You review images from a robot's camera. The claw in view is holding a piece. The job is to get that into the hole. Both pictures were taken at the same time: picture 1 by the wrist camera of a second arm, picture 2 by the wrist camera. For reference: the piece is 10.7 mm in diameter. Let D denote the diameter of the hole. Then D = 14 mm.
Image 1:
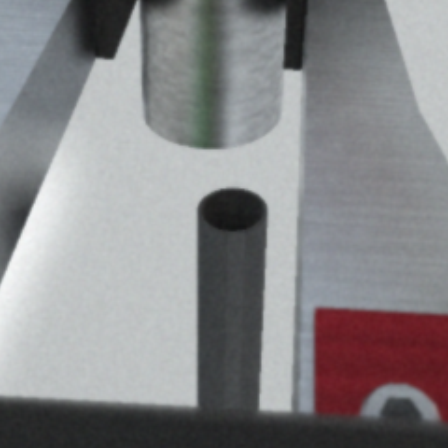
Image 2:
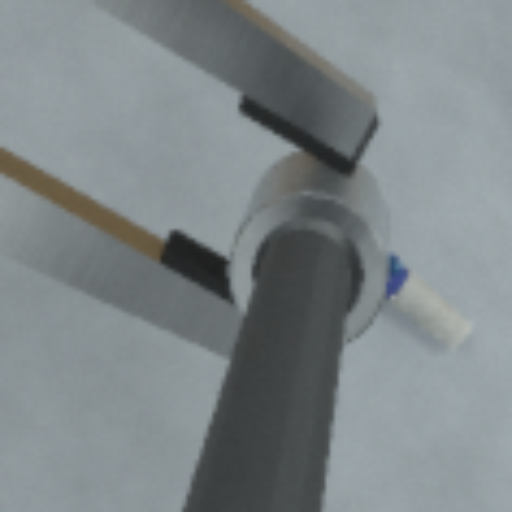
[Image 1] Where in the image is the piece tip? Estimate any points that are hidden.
[232, 210]

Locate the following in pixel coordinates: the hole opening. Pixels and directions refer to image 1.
[212, 110]

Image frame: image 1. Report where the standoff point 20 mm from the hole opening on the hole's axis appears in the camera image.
[211, 220]

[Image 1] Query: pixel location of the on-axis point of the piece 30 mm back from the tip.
[229, 355]

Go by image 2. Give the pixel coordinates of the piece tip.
[305, 275]

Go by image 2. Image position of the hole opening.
[308, 274]

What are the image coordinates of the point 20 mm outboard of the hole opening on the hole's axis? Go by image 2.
[300, 312]

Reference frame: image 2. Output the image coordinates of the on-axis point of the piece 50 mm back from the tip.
[280, 389]

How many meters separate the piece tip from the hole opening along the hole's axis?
0.0167 m

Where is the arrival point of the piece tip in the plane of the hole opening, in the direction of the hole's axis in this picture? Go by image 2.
[311, 246]

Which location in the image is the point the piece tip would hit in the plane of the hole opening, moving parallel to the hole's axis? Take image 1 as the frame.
[234, 116]

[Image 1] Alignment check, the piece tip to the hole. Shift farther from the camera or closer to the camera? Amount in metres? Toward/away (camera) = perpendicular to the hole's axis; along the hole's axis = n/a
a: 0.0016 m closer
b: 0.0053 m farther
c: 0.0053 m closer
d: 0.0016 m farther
d

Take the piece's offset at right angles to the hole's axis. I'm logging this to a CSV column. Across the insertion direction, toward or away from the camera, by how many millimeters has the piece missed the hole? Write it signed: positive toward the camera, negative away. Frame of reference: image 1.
1.6

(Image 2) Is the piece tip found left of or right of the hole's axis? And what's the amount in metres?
right, 0.0006 m
